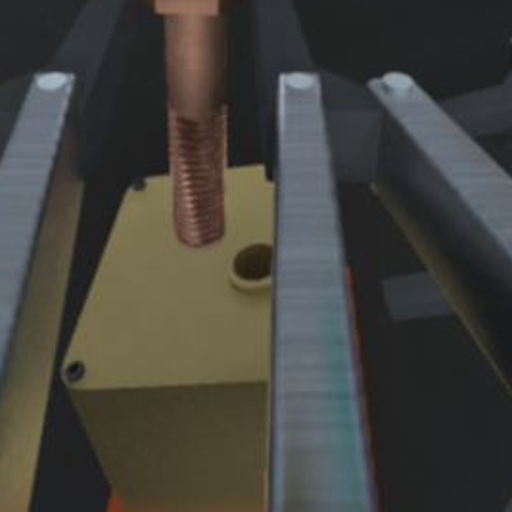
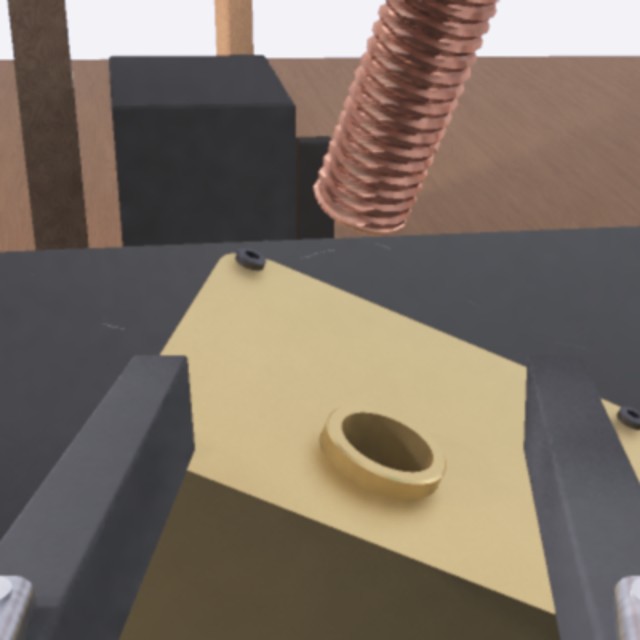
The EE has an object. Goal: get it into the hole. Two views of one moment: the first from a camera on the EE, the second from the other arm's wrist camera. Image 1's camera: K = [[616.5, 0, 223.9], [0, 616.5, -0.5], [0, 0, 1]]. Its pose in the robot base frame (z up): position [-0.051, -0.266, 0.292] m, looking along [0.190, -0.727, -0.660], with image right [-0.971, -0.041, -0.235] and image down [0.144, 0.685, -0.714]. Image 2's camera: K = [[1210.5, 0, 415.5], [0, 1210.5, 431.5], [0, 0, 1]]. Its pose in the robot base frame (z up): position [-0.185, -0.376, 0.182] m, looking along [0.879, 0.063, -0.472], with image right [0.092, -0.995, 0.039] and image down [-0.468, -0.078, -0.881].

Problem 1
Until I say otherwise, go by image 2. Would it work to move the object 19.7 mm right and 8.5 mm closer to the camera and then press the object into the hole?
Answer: No. Swing the object's rear end 12.5° farther from the camera, pivoting on its tip. Then make that move, and slide it straight in.
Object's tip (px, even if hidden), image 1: [199, 231]
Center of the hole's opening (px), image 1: [256, 261]
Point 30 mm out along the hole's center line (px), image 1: [238, 192]
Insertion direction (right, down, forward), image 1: [0.21, 0.91, 0.36]
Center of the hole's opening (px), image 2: [388, 441]
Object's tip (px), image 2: [360, 206]
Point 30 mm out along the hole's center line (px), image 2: [460, 288]
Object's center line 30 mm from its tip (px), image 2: [426, 38]
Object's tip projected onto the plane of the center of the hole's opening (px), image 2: [291, 373]
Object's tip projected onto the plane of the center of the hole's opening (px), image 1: [223, 310]
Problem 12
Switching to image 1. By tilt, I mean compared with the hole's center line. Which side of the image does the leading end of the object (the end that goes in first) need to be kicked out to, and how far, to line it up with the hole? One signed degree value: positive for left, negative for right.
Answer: -11.6°
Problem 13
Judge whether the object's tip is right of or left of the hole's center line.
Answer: Left
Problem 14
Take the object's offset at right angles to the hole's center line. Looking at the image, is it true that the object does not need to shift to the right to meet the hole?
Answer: No
